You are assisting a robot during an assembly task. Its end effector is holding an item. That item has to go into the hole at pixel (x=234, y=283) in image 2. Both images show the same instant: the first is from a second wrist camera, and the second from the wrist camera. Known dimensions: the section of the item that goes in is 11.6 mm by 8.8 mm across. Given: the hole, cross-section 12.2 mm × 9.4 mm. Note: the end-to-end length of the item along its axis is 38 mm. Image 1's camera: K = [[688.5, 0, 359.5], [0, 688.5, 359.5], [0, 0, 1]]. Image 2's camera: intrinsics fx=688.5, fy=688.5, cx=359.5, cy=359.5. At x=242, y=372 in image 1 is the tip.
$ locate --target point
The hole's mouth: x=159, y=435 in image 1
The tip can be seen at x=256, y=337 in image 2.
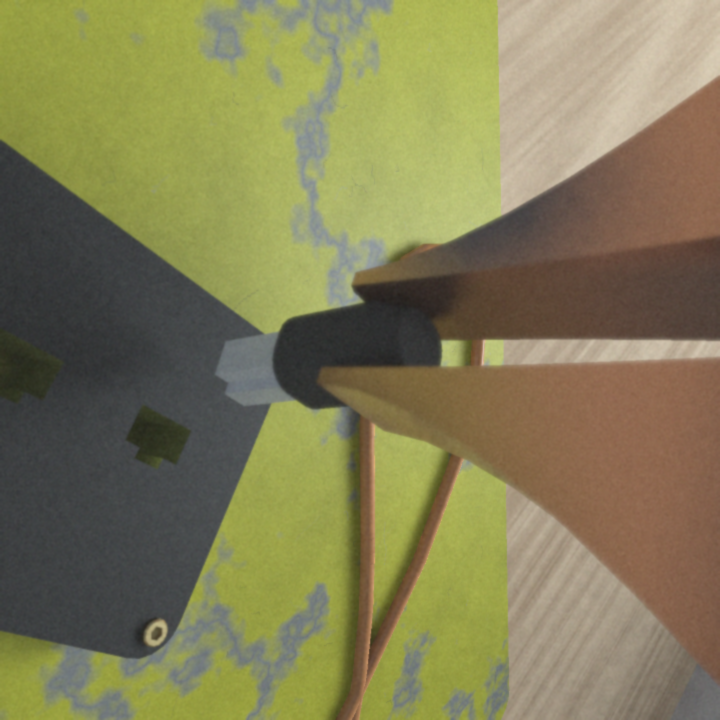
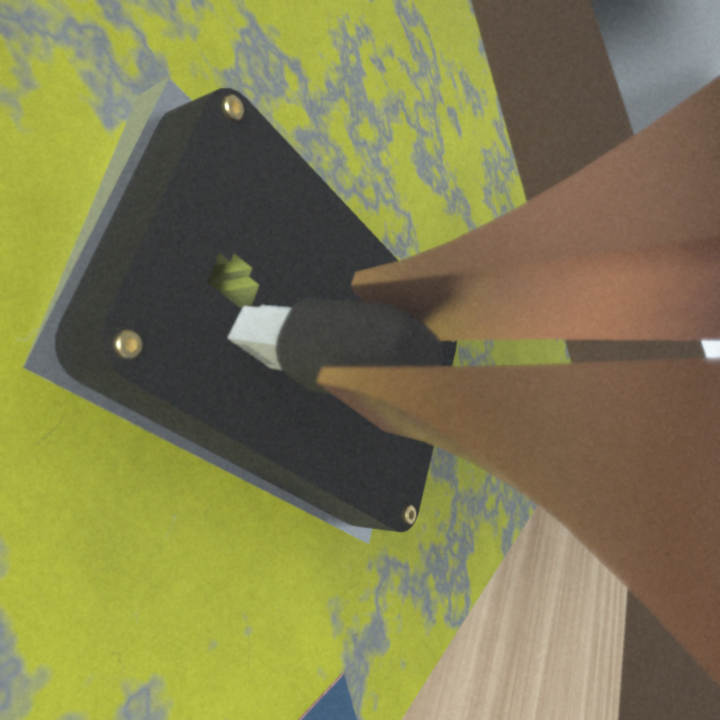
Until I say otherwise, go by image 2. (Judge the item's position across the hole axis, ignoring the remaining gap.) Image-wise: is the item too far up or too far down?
Too far down
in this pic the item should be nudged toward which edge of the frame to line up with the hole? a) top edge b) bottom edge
a
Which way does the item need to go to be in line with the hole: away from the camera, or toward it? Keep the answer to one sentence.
It needs to go away from the camera.
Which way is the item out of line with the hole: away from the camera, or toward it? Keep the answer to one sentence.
It is out of line toward the camera.
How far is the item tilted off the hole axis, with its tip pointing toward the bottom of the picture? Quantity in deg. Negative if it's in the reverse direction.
-8
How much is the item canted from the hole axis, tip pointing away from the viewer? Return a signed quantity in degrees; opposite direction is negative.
6
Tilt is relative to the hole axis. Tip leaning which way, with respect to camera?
Away from the camera.
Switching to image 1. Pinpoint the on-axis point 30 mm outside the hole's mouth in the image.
x=264, y=456
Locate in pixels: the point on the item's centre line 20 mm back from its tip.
x=326, y=360
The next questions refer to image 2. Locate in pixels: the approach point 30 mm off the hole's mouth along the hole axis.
x=345, y=264
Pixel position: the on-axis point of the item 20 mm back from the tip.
x=331, y=347
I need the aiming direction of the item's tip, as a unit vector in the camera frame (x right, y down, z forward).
[-0.72, -0.10, 0.68]
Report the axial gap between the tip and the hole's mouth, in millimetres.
14.3
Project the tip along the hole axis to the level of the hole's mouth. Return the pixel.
x=206, y=342
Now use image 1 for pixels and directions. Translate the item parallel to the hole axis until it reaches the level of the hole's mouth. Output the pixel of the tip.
x=195, y=368
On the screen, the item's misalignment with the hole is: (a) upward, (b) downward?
(a) upward
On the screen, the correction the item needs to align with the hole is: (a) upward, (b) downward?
(b) downward
